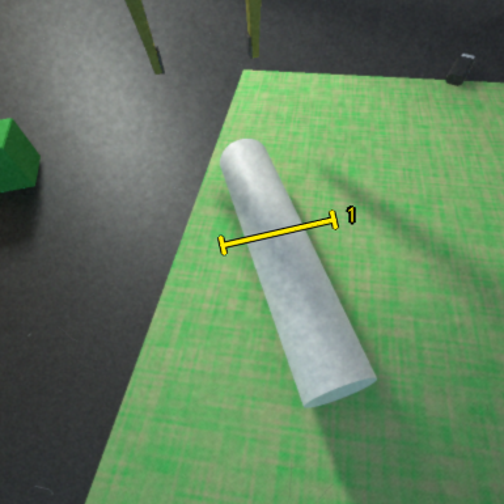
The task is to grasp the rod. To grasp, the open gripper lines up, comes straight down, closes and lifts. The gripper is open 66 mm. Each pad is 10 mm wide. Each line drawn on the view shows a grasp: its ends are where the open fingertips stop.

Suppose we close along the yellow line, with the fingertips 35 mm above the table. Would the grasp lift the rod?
No.
